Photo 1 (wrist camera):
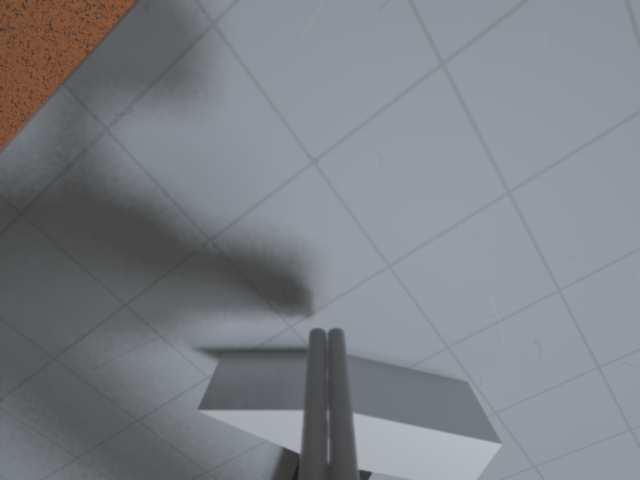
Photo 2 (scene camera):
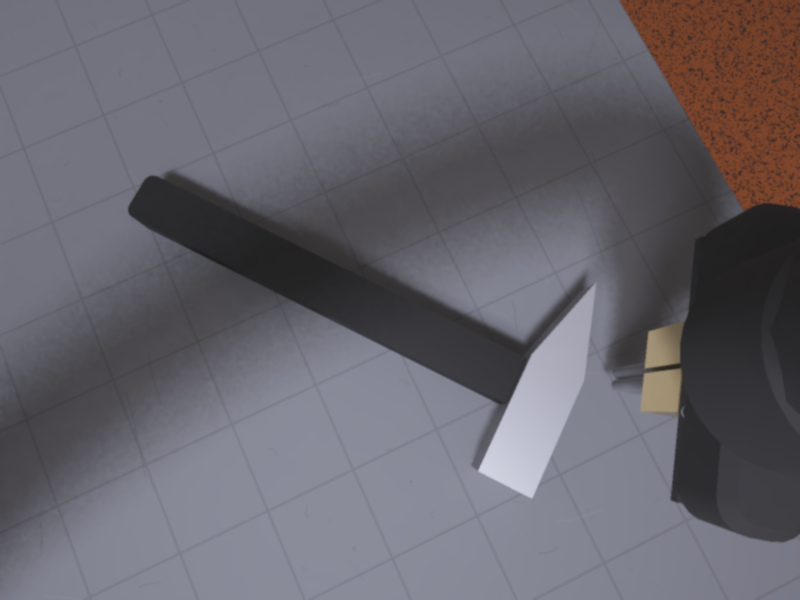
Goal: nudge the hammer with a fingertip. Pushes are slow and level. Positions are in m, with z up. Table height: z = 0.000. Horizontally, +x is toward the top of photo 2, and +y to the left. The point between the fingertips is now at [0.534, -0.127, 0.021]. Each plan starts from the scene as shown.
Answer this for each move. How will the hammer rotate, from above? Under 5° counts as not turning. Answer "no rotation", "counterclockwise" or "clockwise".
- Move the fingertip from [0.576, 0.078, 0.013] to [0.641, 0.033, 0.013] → clockwise
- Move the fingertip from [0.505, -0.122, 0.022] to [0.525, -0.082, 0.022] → no rotation
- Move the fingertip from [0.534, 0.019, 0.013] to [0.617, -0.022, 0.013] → clockwise
